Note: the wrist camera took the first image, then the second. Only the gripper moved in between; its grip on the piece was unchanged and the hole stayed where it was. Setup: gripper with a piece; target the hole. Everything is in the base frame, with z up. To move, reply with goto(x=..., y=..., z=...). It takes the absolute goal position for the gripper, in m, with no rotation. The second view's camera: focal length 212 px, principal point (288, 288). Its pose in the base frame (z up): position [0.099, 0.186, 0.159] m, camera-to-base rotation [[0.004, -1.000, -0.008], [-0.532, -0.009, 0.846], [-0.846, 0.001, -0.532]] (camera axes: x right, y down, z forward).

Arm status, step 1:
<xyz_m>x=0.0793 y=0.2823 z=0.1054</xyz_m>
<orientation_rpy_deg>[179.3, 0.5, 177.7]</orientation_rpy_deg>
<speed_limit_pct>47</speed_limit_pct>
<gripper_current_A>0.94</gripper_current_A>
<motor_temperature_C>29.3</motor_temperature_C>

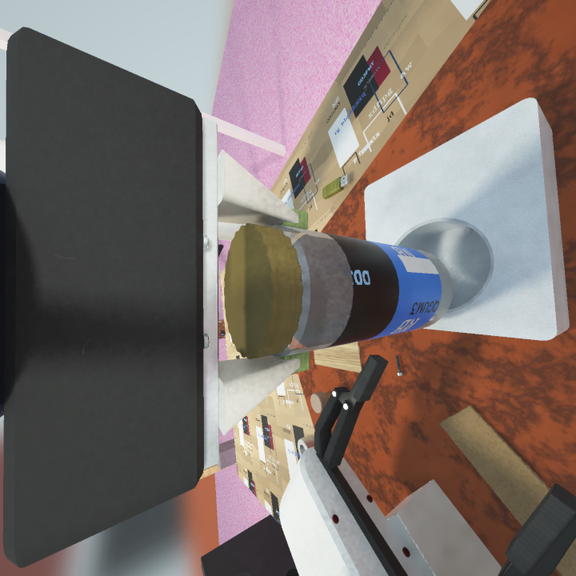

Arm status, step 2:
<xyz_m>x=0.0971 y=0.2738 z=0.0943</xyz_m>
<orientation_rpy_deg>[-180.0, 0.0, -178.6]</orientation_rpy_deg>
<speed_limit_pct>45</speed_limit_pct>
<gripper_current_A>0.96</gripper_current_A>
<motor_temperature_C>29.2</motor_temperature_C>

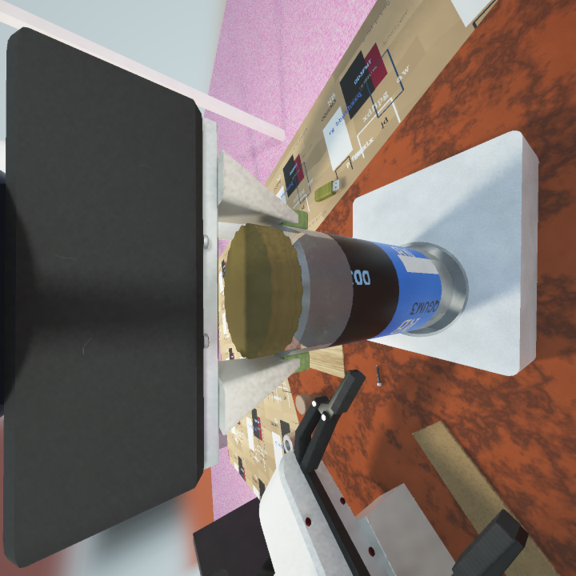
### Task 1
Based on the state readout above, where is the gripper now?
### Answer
x=0.0971 y=0.2738 z=0.0943
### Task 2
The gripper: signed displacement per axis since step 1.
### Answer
x=0.0178 y=-0.0085 z=-0.0111
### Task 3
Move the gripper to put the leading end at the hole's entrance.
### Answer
goto(x=0.0971, y=0.2738, z=0.0905)
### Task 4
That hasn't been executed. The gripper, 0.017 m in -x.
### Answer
goto(x=0.0801, y=0.2738, z=0.0943)
